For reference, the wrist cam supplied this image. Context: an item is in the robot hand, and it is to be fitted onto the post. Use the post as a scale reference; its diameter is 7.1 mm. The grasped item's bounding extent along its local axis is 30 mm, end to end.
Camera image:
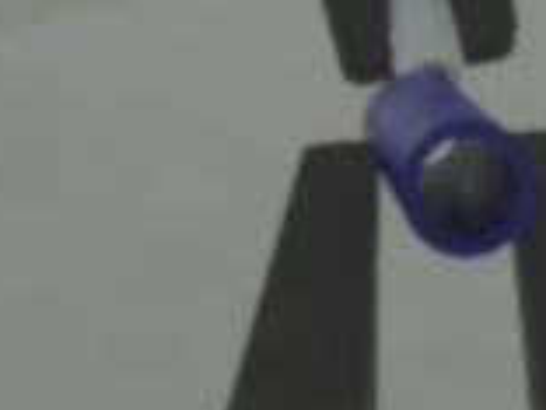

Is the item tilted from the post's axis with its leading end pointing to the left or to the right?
left
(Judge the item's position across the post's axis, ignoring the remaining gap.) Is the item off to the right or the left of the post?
It's off to the left.
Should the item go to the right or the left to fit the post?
It should go to the right.
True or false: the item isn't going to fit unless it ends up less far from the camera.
True
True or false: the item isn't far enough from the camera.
False
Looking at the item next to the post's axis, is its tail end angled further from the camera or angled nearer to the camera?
nearer
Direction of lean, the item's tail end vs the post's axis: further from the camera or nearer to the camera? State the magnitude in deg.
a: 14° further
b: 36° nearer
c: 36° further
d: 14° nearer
d
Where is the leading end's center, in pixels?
(416, 125)
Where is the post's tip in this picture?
(432, 86)
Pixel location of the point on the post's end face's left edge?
(404, 90)
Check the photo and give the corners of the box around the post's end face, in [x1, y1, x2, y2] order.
[403, 59, 460, 112]
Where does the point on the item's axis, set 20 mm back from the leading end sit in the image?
(448, 164)
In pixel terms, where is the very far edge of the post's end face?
(436, 112)
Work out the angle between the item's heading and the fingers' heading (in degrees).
24
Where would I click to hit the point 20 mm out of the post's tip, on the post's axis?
(447, 174)
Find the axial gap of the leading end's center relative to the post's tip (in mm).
6
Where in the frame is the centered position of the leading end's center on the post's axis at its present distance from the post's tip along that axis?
(436, 112)
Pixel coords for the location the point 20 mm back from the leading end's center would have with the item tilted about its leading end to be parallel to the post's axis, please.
(430, 225)
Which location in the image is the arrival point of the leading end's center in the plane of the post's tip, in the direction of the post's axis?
(413, 99)
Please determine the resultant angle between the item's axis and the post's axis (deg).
15
